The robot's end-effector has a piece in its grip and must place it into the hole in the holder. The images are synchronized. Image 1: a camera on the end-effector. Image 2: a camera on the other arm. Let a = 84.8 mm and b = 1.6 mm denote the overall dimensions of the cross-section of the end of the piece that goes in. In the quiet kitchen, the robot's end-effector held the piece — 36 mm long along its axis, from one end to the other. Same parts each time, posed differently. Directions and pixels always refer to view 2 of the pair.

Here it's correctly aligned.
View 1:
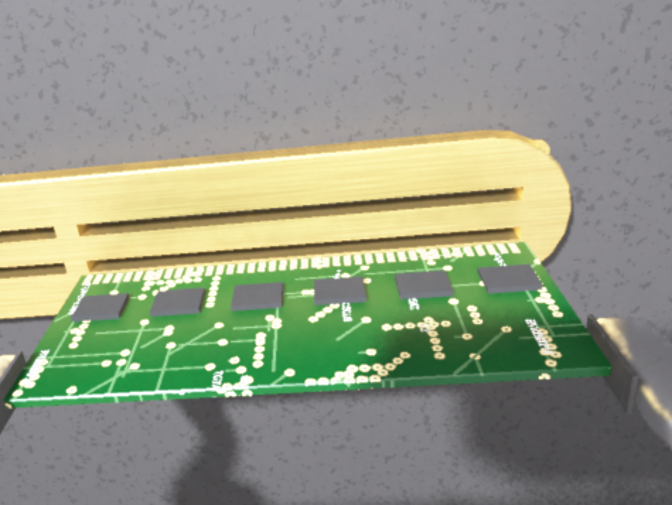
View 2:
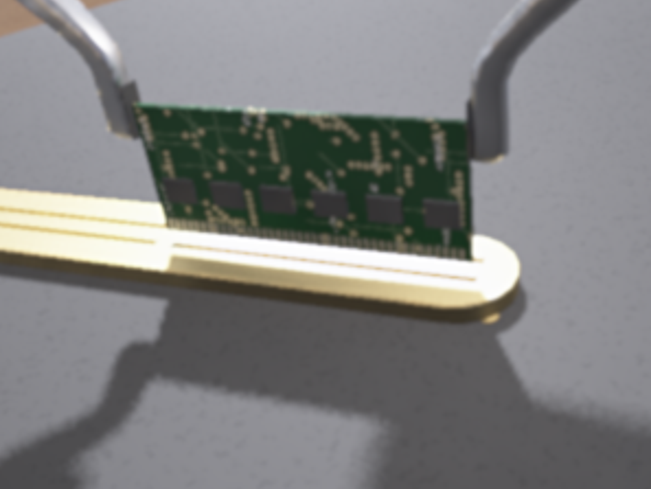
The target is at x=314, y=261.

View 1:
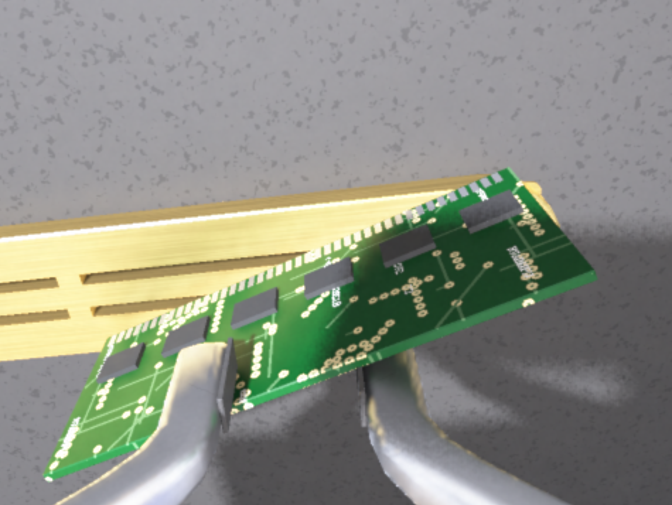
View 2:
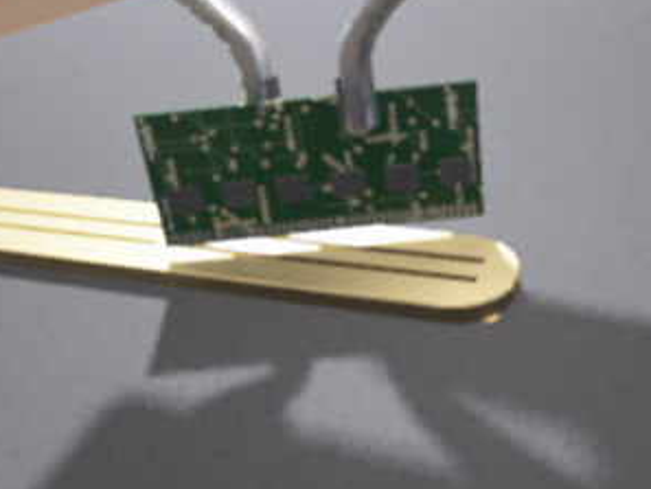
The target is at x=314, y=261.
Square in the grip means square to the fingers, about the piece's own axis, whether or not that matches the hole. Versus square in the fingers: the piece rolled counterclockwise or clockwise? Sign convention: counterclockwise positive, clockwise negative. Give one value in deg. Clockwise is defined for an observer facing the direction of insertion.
+21
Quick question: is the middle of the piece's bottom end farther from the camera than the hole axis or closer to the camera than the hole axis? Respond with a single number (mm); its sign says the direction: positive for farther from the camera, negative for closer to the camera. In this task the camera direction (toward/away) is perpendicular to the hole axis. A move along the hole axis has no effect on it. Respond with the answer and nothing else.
+8
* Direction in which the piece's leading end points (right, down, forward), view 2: [0.09, 0.91, 0.40]

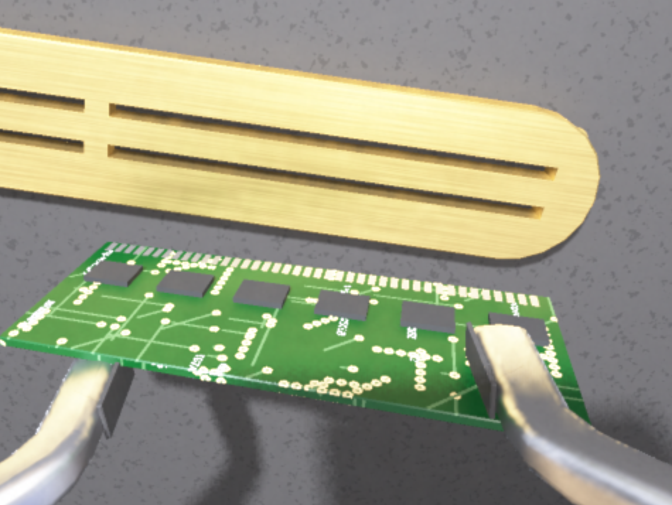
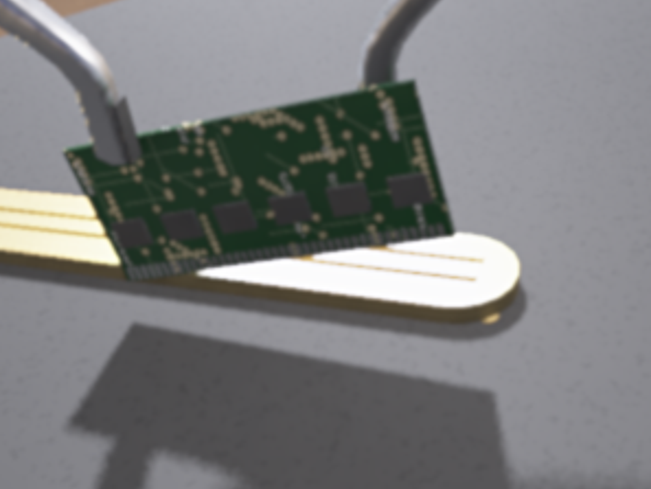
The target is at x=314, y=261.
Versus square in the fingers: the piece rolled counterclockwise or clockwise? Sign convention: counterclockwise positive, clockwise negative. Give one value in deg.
-8
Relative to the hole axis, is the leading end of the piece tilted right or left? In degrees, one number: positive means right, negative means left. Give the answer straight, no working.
+9
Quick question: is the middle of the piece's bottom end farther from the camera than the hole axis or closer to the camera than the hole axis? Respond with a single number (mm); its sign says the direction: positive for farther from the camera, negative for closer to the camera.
-12
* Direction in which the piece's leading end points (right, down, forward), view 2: [0.26, 0.86, 0.43]
